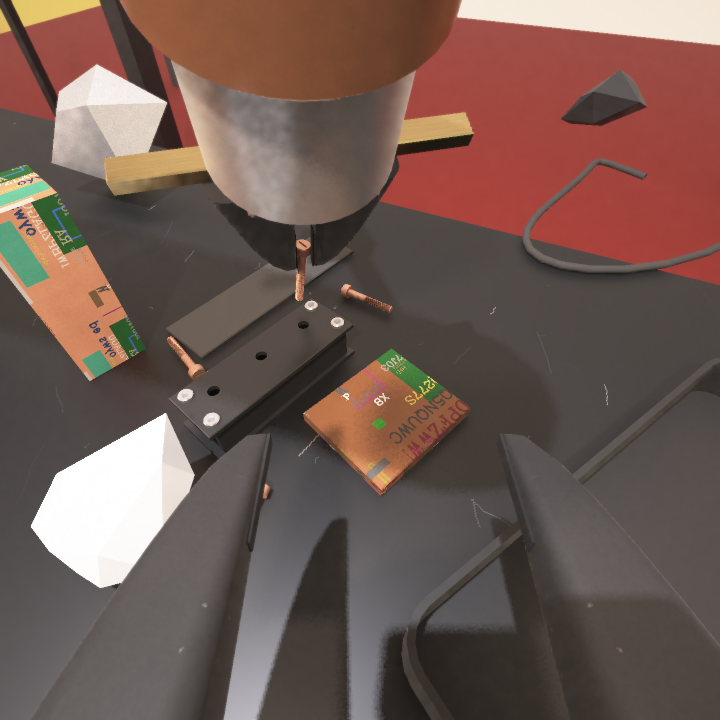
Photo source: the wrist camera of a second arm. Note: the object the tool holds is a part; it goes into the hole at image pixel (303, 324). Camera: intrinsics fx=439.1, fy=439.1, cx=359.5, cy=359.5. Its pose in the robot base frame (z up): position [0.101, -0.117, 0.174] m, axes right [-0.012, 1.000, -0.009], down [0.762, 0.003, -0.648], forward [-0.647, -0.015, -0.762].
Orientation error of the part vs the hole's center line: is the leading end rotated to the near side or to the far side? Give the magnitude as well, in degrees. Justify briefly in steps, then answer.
If it were straight, the part would be seen about 49° from end-on
It's seen about 46° from end-on
Its top leans 49 - 46 = 3° to the near side, so its leading end points to the far side
=> 3° to the far side
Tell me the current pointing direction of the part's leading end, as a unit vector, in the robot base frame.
[-0.03, -0.16, -0.99]
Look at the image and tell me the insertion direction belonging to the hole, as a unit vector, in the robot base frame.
[0.00, 0.00, -1.00]
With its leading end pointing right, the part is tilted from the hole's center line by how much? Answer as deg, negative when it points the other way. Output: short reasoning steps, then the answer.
Leading end at (299, 298)
30 mm back along its center line: (302, 248)
If it were straight, that would be at (291, 246)
The difference has a component of 10.6 px right
At about 2.29 px/mm, that's 10.6 / 2.29 = 4.6 mm
Its top leans asin(4.6 / 30) = 9° that way, so its leading end points left
=> -9
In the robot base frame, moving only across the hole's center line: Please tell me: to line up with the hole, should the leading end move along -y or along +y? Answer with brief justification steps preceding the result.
Move right ≈ 0.0 mm, along [-0.20, 0.98, 0.00]
Move to the far side ≈ -11.2 mm, along [-0.98, -0.20, 0.00]
y: 0.0 × 0.98 + -11.2 × -0.2 = 2.2 mm
=> +y
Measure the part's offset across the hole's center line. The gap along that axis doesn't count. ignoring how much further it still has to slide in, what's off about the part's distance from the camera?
it's too far
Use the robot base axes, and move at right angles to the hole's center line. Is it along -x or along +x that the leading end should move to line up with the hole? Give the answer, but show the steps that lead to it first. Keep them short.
Move right ≈ 0.0 mm, along [-0.20, 0.98, 0.00]
Move to the far side ≈ -11.2 mm, along [-0.98, -0.20, 0.00]
x: 0.0 × -0.2 + -11.2 × -0.98 = 11.0 mm
=> +x
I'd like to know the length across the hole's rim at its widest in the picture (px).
11
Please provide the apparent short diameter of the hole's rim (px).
8
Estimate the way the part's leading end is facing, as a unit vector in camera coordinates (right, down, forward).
[-0.15, 0.61, 0.77]
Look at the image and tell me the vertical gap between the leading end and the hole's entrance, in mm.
7.5
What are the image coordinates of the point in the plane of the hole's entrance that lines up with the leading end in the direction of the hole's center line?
(300, 309)
